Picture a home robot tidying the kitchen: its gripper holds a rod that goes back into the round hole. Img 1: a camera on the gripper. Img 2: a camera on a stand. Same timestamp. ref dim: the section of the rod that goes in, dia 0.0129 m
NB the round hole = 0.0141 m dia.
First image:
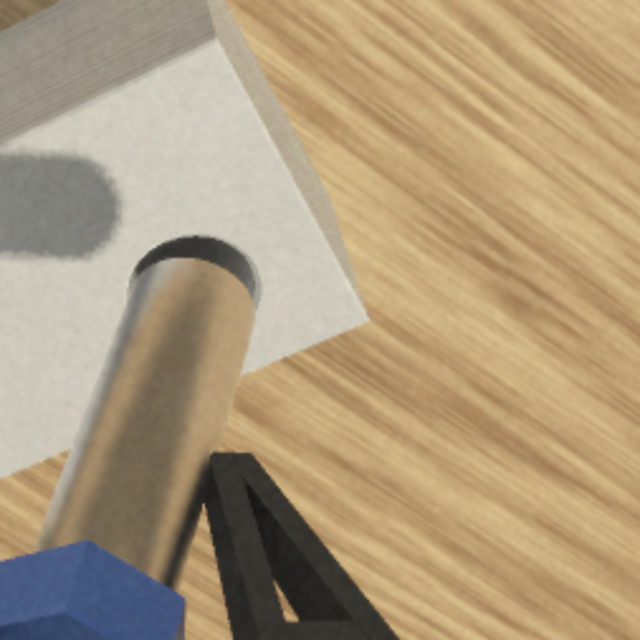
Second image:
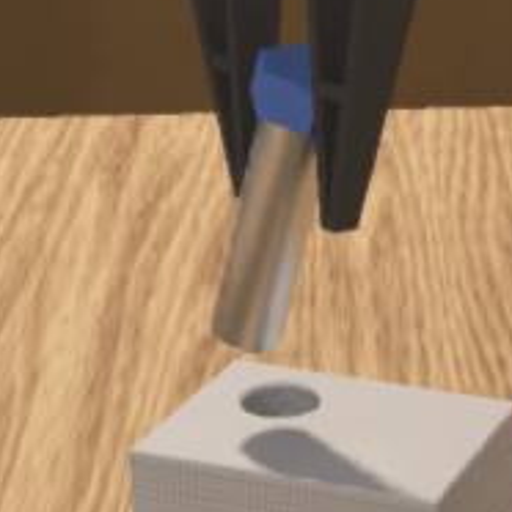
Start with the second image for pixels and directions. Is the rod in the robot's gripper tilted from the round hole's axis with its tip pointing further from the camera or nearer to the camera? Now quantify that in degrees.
10° further

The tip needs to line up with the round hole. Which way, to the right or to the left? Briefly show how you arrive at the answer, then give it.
Tip at (244, 337), round hole at (281, 399)
Gap along the axis ≈ 14.8 mm
Pushed straight in, it lands at (247, 415)
Its miss has a component of 34.5 px to the left
Scale that way ≈ 5.74 px/mm
Offset = 34.5 / 5.74 = 6.0 mm
Answer: right

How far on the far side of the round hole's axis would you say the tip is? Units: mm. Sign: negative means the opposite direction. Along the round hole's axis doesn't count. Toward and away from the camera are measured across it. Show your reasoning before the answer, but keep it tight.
The second image: tip at (244, 337), round hole at (281, 399)
The first image: tip at (194, 300), round hole at (191, 292)
Let g be the gap along the axis, d the offset away from the second image's camera, and s the offset to the right in the second image
s ≈ -6.0 mm
In the second image it looks 10.9 mm out along the axis: 0.91 g + 0.42 d = 10.9
In the first image it looks 0.2 mm across the axis (right is positive): 0.69 d - 0.72 s = 0.2
Solving: g = 14.7 mm, d = -6.0 mm
Answer: -6.0
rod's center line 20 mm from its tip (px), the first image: (153, 425)
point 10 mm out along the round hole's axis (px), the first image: (200, 342)
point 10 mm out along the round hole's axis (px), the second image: (279, 347)
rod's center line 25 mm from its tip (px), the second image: (275, 213)
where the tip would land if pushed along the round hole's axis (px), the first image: (181, 228)

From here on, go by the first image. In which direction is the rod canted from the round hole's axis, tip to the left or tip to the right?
right
